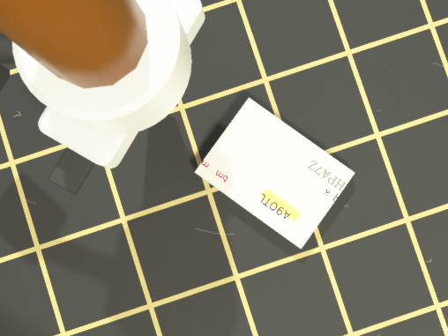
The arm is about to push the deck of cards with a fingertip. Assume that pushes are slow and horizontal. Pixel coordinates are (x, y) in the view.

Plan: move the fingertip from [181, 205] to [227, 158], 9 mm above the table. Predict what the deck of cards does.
It slides, and turns clockwise by about 20° (seen from above).
